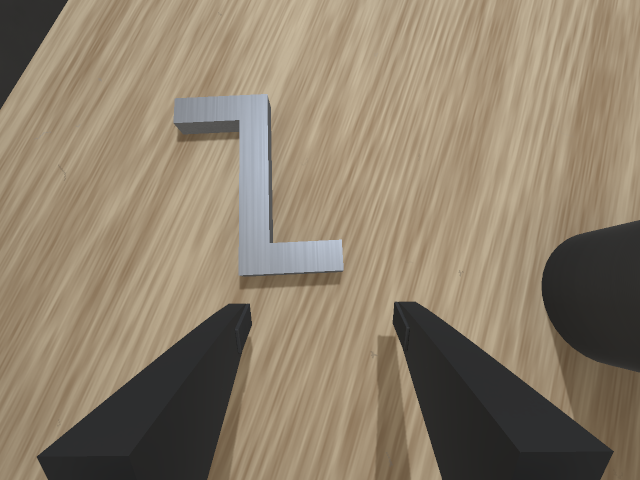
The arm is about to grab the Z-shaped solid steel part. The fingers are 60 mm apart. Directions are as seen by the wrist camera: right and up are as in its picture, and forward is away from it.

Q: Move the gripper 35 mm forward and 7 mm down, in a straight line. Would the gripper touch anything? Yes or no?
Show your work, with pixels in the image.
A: Path of the gripper's tip: [322, 313] to [322, 308]
Height above the table: 24 mm to -11 mm
After 22 mm, a finger hits the table at [262, 319].
Answer: Yes

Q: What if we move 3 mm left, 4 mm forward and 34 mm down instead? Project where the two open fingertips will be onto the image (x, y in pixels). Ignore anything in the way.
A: [247, 389] and [384, 388]
